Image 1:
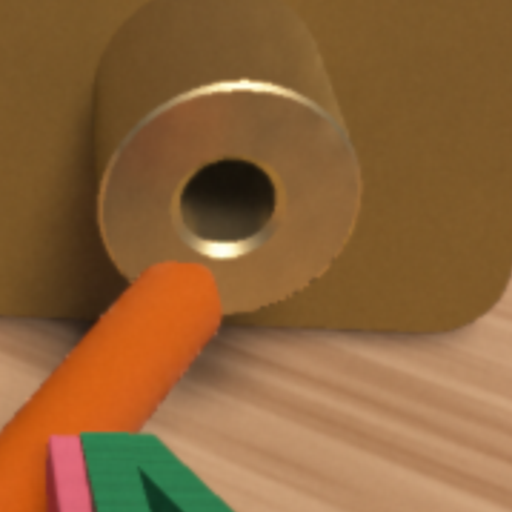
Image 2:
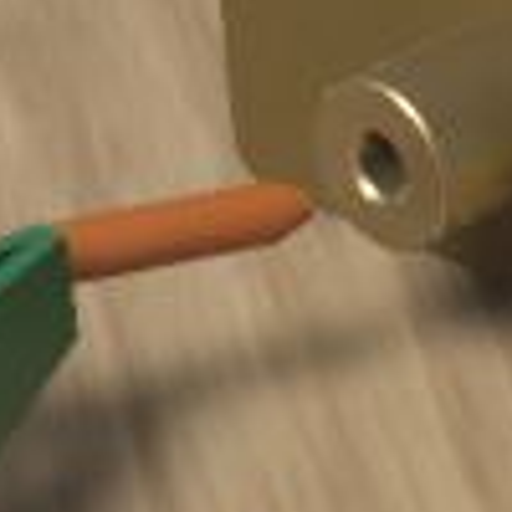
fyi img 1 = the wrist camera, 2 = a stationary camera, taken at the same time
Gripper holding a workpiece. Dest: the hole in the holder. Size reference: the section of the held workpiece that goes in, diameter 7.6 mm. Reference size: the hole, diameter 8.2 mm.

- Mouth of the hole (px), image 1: (228, 206)
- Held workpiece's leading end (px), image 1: (195, 281)
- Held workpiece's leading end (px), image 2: (308, 205)
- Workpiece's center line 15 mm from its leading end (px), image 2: (186, 229)
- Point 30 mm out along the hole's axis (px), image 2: (188, 260)
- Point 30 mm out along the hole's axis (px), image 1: (268, 408)
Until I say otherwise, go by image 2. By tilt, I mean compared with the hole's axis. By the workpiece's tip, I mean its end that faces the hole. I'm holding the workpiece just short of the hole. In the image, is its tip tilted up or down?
Down
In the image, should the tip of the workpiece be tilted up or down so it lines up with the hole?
up
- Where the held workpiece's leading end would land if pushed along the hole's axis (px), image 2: (360, 179)
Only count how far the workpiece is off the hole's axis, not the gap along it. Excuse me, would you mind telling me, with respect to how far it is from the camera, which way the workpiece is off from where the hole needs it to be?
Too far from the camera
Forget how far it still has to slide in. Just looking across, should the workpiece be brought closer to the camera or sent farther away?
closer
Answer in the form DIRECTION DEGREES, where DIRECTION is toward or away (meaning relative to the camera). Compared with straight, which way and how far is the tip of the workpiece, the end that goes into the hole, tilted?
toward 20
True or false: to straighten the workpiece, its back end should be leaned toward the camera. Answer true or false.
true
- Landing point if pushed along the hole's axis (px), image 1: (188, 231)
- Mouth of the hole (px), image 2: (377, 167)
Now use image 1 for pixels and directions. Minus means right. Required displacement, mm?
-3.7 mm
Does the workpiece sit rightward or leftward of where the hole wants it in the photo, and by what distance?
Leftward, 3.7 mm
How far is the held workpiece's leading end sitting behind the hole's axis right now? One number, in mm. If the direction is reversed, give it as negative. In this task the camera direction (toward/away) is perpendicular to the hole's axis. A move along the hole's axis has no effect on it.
1.6
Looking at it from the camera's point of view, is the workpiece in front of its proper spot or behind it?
behind
